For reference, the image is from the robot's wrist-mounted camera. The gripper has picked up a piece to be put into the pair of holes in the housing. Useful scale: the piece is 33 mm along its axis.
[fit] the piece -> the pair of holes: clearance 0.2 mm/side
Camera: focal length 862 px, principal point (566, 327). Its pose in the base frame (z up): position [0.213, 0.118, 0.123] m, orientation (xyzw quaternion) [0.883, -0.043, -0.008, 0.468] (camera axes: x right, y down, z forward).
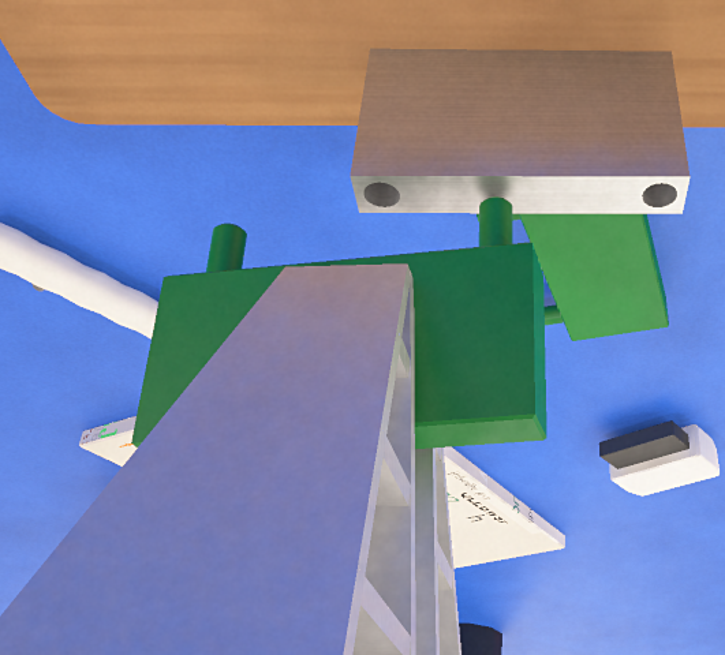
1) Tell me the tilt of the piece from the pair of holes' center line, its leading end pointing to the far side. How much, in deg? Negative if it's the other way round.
-9

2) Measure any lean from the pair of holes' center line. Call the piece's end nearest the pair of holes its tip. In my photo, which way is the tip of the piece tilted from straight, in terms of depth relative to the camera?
Toward the camera

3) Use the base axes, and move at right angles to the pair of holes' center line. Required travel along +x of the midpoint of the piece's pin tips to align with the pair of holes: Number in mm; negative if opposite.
+22.6

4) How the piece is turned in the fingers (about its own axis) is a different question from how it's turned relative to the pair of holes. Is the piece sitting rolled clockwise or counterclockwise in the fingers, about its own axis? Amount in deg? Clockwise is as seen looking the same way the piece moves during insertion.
5° counterclockwise

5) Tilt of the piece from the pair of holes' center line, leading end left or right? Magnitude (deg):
2° left

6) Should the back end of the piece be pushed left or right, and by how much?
Left, 2°

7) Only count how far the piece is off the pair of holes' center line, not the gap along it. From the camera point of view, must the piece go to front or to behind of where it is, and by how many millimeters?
To front, 6.4 mm

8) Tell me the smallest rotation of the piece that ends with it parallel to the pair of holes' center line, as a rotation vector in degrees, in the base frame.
[-9, 1, 0]

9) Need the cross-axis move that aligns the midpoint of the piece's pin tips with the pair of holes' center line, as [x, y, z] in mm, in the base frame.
[22.6, 0.8, 0.0]

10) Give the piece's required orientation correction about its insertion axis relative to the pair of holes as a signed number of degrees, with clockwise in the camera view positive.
9°

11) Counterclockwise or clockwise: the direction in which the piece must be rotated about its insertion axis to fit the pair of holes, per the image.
clockwise

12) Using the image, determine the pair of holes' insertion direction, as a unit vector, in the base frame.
[0.00, 0.00, -1.00]
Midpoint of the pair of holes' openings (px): (521, 195)
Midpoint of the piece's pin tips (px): (361, 216)
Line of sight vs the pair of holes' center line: 47°
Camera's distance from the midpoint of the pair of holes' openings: 12.0 cm
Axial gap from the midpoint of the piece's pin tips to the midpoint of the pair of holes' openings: 0.9 mm
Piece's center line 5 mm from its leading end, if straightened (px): (357, 244)
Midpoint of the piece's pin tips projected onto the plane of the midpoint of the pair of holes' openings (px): (361, 211)
